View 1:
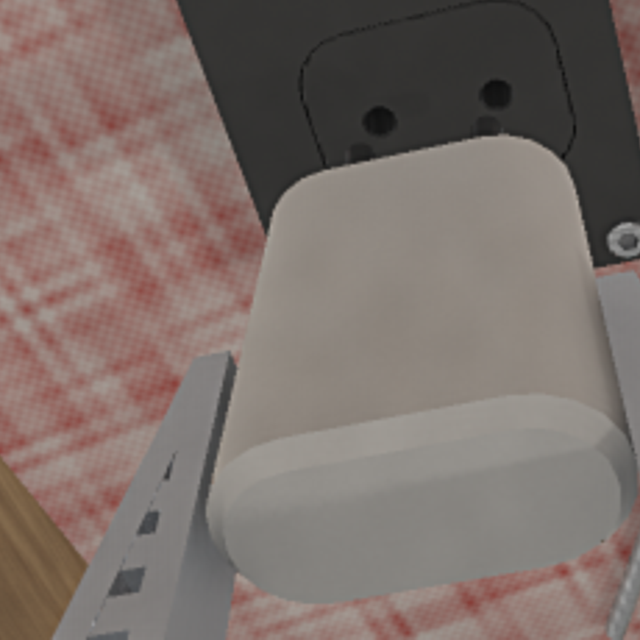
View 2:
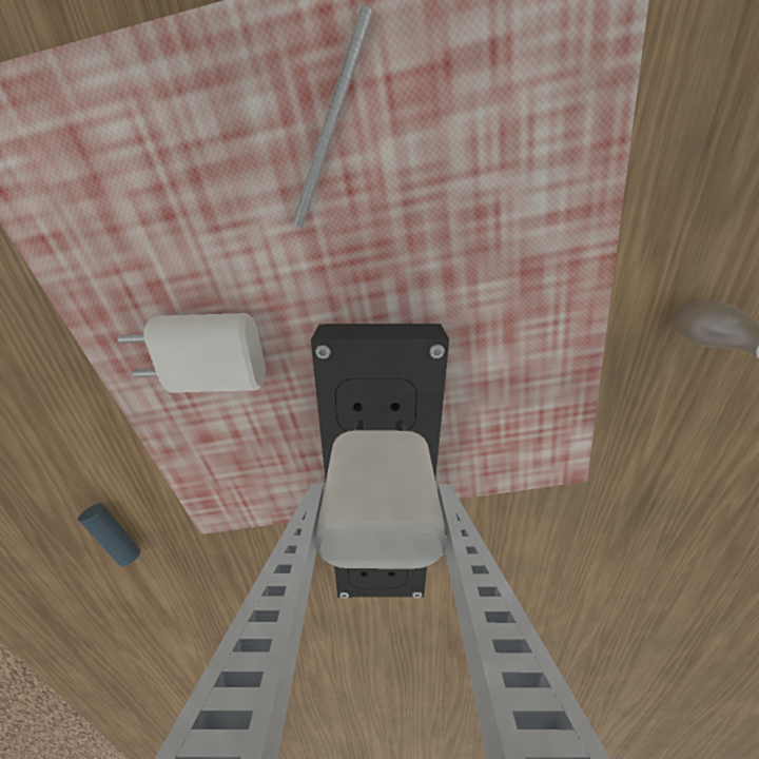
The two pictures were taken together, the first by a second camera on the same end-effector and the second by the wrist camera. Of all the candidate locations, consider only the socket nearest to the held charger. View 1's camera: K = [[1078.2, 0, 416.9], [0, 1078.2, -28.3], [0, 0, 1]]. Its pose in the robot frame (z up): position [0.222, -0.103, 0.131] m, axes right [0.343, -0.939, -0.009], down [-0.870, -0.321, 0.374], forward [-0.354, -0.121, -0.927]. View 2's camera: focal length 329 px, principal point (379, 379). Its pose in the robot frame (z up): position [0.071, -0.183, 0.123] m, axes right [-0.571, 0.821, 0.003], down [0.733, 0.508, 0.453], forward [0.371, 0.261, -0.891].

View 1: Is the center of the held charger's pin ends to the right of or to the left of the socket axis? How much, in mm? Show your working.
Tip at (423, 140), socket at (438, 108)
Gap along the axis ≈ 11.8 mm
Pushed straight in, it lands at (423, 101)
Its miss has a component of 14.7 px to the left
Scale that way ≈ 6.35 px/mm
Offset = 14.7 / 6.35 = 2.3 mm
Answer: 2.3 mm left

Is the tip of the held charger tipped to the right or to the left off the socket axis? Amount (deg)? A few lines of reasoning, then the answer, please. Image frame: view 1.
Tip at (423, 140)
50 mm back along its center line: (421, 390)
If it were straight, that would be at (421, 390)
The difference has a component of 0.0 px to the right
At about 9.62 px/mm, that's 0.0 / 9.62 = 0.0 mm
Its rear end leans asin(0.0 / 50) = 0° that way
Answer: 0°

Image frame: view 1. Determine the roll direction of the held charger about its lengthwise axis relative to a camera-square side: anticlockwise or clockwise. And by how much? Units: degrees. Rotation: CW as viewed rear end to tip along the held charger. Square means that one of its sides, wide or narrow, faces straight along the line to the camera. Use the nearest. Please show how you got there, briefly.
Across its tip, its midline runs from (347, 156) to (500, 124)
Square to the camera, that would run from (344, 139) to (502, 141)
So it's rolled about 14° anticlockwise
Answer: 14° anticlockwise

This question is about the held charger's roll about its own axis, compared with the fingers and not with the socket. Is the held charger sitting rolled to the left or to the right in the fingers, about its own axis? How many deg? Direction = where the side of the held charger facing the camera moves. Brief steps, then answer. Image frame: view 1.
Across its tip, its midline runs from (347, 156) to (500, 124)
Square in the fingers, that would run from (347, 156) to (500, 124)
So it's rolled about 0°
Answer: 0°

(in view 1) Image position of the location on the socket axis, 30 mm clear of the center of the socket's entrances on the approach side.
(440, 220)

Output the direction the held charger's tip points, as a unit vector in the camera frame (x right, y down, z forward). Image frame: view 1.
[0.01, -0.37, 0.93]

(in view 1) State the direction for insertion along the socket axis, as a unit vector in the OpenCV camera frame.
[0.01, -0.37, 0.93]

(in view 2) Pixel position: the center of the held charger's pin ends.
(380, 423)

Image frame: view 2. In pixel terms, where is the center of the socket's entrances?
(376, 407)

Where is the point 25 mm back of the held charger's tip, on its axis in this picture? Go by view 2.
(380, 458)

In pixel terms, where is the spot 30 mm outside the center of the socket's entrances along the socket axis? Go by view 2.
(375, 444)

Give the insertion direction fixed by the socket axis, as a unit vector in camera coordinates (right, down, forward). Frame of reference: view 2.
[0.00, -0.45, 0.89]

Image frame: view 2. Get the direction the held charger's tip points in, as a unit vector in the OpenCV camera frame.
[0.00, -0.45, 0.89]

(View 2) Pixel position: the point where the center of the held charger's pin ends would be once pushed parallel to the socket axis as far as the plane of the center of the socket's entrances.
(380, 410)

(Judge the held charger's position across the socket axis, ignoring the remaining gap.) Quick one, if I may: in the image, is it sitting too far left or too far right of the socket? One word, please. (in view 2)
right
